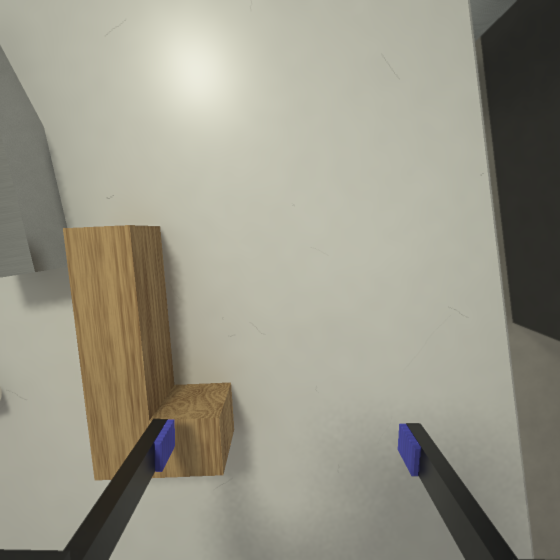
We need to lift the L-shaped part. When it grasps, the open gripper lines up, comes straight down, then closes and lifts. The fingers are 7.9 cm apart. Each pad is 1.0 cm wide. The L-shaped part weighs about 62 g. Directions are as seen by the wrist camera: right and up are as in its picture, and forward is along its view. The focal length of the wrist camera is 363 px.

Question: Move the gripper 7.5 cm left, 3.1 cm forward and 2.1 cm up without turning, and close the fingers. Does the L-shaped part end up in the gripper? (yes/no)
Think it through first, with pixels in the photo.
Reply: Open fingertips: (24, 355) and (203, 358)
Their height above the table: 1.2 cm
Way in: clear.
The fingers overlap it by 2.1 cm from their tips.
Width at the pads: 2.3 cm
Once gripped, the pads press on it head-on.
Weight: about 62 g
Center of mass: (144, 363), 0.4 cm horizontally from the middle of where it's gripped
The pads can hold that.
Answer: yes
